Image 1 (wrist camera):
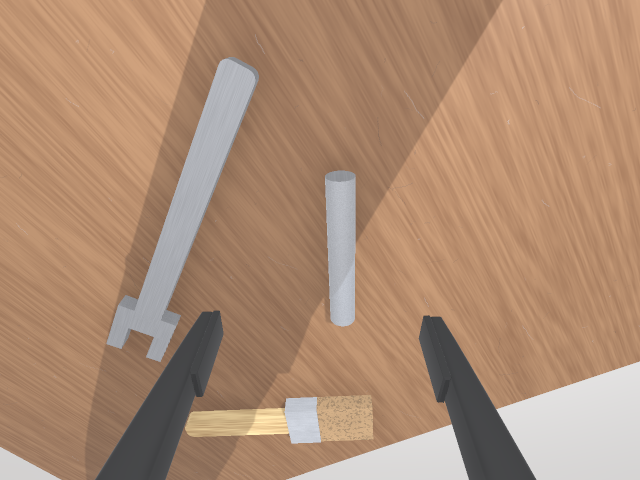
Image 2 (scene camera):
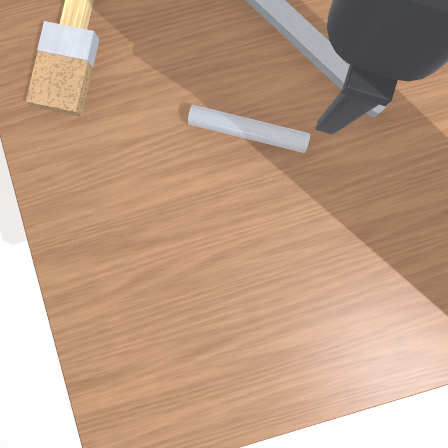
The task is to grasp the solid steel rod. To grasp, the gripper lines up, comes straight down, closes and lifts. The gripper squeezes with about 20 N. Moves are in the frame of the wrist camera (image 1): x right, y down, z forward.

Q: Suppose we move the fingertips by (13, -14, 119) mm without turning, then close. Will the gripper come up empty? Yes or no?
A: No

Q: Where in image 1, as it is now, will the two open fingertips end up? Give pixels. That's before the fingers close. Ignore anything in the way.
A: (293, 257) and (390, 259)

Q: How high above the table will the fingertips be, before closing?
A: 4 mm
